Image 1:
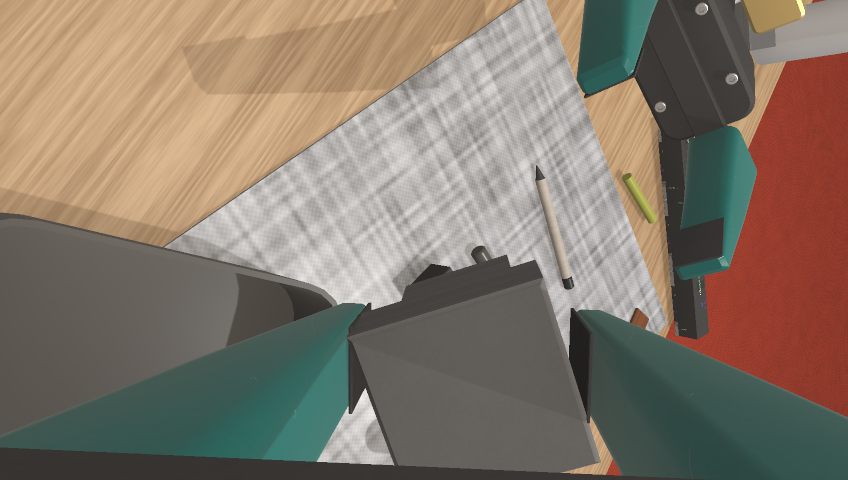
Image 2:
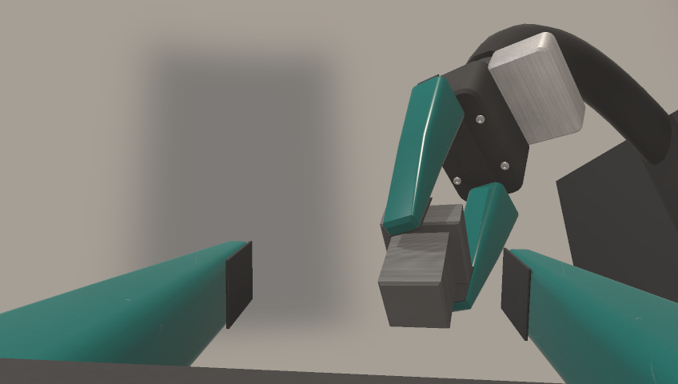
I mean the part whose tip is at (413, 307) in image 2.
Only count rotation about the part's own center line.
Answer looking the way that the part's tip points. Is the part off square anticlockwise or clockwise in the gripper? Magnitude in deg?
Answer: 19° anticlockwise
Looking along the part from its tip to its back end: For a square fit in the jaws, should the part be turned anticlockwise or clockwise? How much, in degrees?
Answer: 19° anticlockwise
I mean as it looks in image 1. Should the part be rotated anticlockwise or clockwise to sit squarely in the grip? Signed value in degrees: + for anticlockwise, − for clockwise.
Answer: -19
